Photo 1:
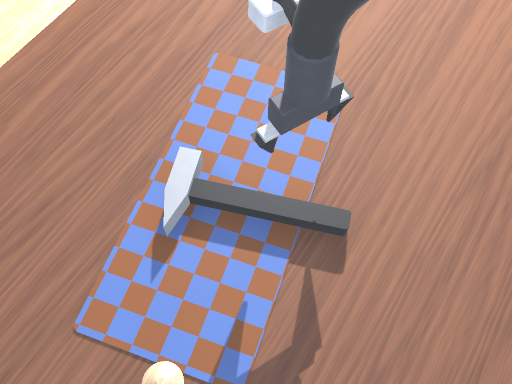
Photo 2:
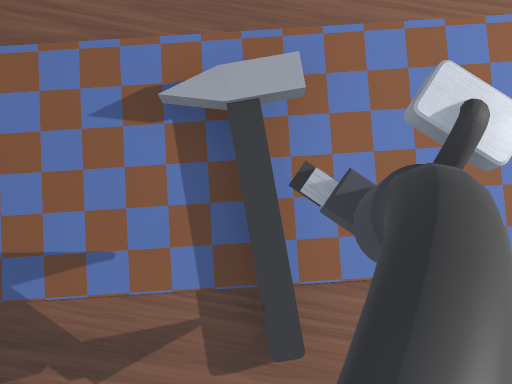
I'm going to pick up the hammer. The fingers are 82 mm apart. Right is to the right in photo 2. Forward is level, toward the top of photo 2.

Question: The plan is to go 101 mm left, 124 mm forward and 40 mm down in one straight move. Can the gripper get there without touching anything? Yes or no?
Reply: Yes
